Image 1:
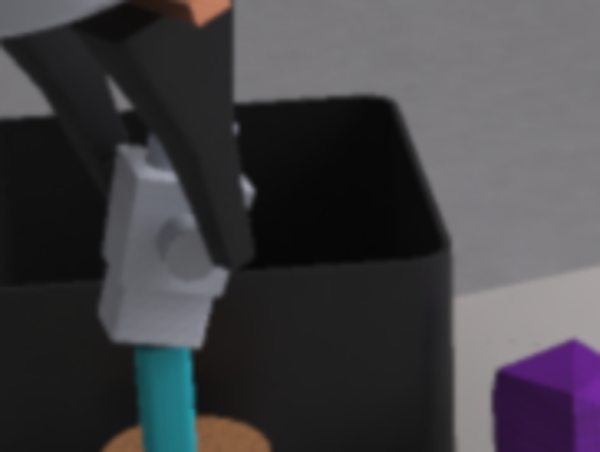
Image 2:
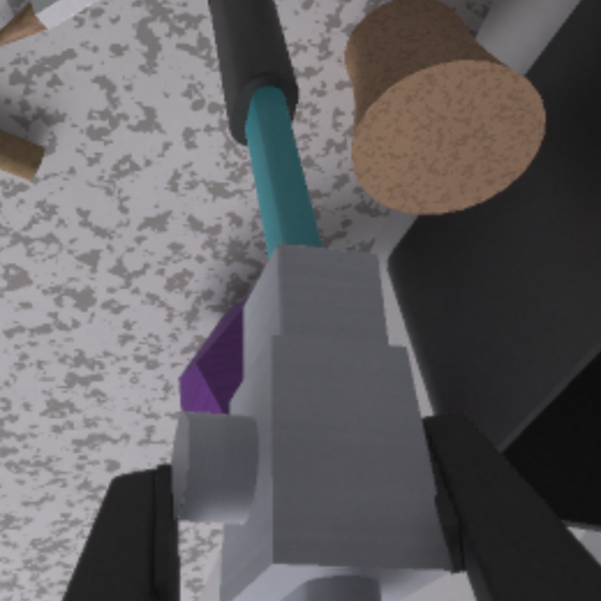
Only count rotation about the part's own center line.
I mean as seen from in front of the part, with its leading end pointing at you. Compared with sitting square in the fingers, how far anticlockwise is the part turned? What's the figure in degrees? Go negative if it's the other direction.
+19.0

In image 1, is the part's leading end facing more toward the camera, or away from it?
away

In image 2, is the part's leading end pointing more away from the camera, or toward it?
away
